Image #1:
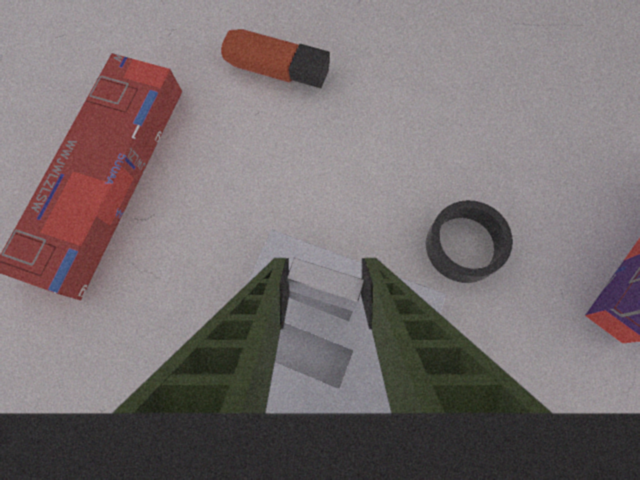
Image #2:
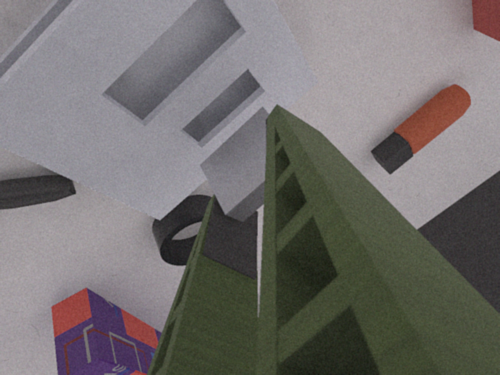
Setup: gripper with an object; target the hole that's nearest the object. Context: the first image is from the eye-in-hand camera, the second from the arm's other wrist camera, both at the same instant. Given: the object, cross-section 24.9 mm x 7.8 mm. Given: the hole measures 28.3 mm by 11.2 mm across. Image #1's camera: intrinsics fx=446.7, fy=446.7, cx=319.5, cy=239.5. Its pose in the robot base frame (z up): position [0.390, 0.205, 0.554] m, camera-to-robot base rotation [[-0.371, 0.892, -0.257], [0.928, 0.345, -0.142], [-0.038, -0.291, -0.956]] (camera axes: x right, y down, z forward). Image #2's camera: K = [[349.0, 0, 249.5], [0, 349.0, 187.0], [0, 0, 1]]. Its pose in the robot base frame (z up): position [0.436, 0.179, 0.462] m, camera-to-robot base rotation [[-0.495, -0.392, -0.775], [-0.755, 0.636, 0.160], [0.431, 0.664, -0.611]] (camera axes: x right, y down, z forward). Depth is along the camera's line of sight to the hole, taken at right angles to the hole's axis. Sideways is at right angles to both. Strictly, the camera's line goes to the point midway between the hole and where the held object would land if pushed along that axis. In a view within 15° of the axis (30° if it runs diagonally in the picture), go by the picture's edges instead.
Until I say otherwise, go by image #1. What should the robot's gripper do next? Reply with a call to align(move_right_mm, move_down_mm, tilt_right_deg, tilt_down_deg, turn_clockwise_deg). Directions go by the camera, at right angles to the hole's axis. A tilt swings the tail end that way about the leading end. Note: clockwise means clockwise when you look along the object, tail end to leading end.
align(-1.9, -0.9, -2, 1, 4)

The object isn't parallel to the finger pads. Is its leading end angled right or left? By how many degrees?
0°

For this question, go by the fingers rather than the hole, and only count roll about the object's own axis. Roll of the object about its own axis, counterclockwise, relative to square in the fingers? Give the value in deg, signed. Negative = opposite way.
-18
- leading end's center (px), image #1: [324, 291]
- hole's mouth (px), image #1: [321, 295]
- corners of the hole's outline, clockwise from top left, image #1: [294, 270], [358, 295], [348, 321], [284, 296]
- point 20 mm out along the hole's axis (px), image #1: [319, 286]
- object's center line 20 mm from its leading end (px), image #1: [325, 279]
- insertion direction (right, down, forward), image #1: [0.04, 0.29, 0.96]
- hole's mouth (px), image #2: [223, 110]
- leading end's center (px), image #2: [237, 141]
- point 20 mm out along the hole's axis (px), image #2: [250, 147]
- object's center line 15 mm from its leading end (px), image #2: [259, 176]
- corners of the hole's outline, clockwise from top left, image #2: [180, 130], [248, 68], [265, 91], [201, 148]
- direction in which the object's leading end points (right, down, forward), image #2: [-0.42, -0.69, 0.58]
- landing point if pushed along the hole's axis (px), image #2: [218, 114]
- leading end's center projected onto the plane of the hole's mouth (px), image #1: [325, 298]
